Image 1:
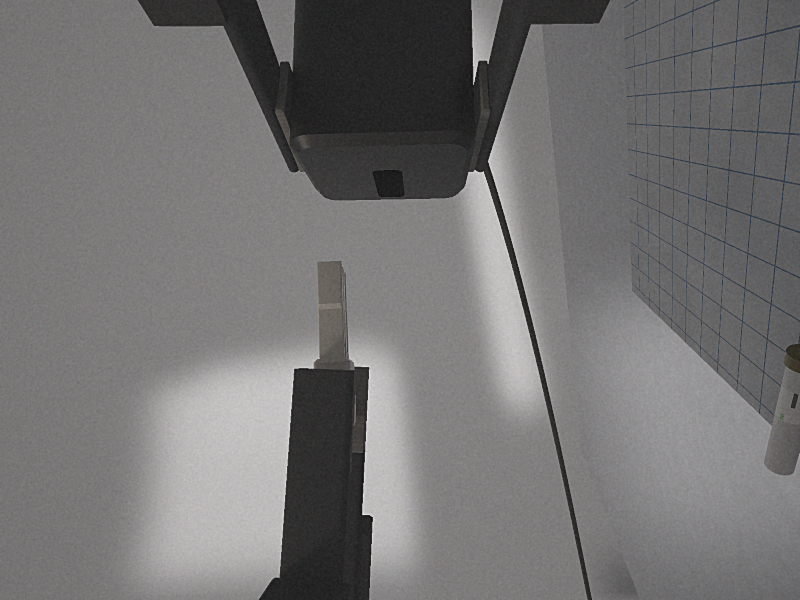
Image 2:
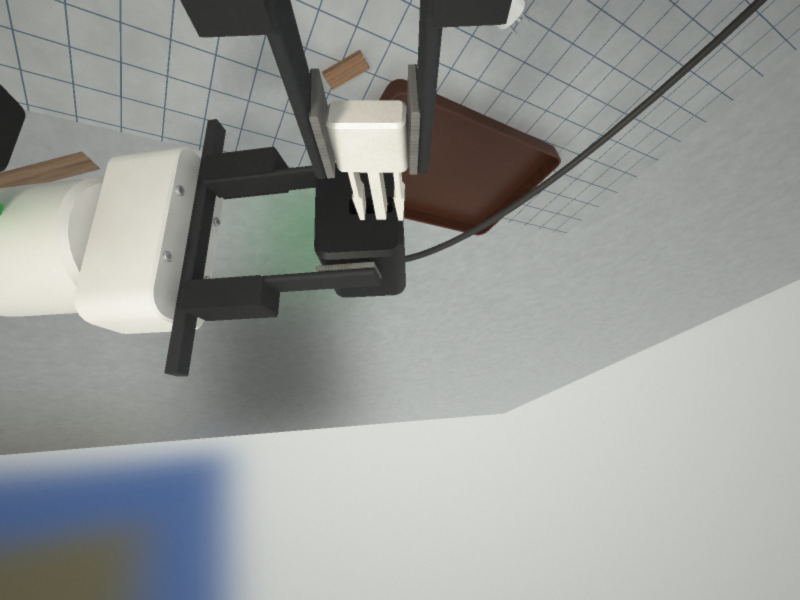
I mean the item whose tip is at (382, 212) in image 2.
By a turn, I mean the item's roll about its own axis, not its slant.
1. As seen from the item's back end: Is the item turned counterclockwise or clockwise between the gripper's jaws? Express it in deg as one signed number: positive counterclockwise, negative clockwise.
-6
